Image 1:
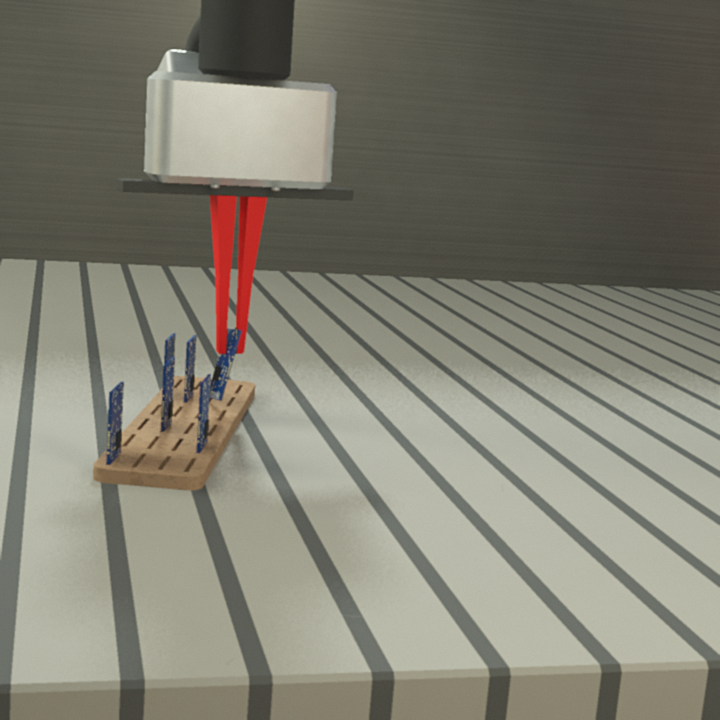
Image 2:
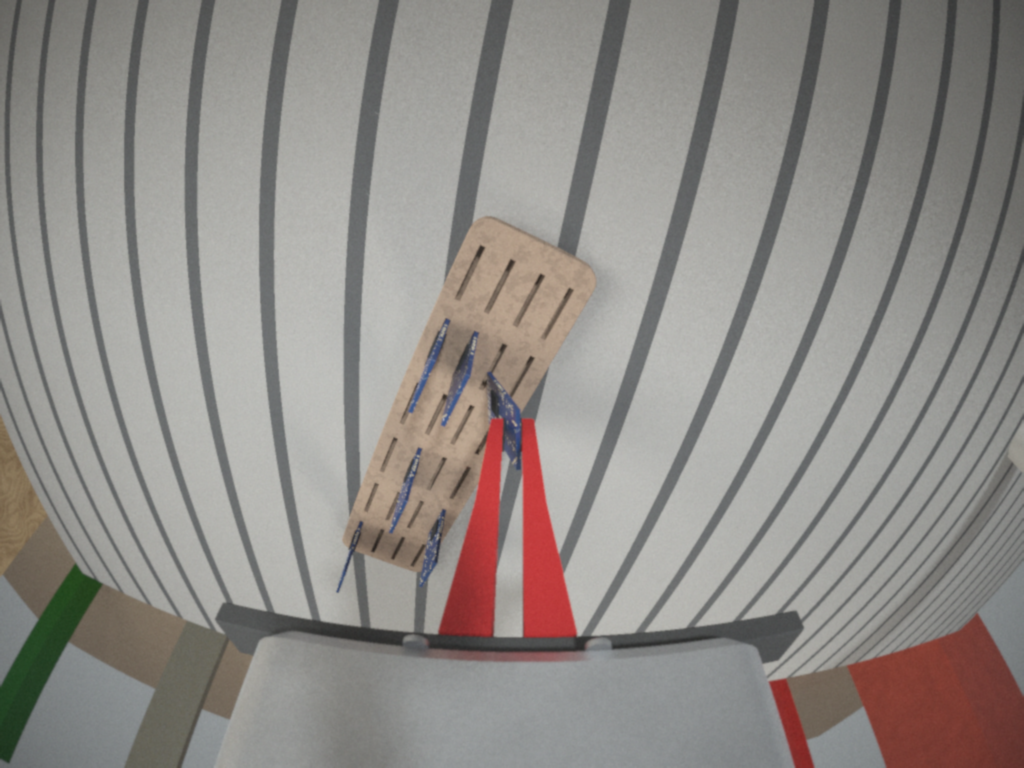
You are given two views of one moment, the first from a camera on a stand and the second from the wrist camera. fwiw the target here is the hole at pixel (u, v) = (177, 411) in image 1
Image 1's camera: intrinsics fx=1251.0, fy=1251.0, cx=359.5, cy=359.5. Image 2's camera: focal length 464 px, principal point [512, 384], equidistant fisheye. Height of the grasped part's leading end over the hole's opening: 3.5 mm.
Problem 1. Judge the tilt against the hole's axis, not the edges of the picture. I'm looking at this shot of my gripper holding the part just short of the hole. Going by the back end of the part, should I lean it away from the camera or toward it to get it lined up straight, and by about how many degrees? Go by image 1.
Toward the camera, 14°
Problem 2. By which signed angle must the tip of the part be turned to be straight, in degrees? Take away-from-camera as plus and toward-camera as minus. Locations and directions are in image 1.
+14°
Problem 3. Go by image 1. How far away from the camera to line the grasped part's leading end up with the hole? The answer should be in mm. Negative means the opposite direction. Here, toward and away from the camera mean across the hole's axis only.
-17
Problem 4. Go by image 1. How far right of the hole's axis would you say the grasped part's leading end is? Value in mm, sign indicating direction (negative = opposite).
19
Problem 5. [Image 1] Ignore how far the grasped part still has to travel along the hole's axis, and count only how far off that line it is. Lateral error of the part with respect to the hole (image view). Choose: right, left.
Right
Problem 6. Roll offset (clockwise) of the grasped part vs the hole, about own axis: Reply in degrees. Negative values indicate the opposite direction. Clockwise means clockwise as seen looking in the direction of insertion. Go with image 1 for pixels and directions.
-26
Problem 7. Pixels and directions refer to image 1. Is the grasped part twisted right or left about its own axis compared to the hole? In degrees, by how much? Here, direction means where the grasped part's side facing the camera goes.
26° right
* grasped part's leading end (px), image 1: [213, 399]
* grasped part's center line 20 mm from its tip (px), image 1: [223, 364]
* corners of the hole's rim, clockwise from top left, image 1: [179, 406], [183, 406], [175, 416], [171, 416]
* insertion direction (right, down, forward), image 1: [-0.08, 0.98, 0.21]
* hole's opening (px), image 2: [436, 415]
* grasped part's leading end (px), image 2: [489, 397]
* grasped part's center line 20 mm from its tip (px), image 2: [502, 417]
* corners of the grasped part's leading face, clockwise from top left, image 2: [486, 371], [490, 371], [492, 422], [488, 423]
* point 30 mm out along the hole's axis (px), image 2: [424, 459]
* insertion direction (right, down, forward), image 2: [0.01, -0.50, 0.87]
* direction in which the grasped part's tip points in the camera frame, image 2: [-0.28, -0.32, 0.90]
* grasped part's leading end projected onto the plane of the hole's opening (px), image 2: [490, 393]
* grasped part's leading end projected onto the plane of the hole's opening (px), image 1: [213, 405]
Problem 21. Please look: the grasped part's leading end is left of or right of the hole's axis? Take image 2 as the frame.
right
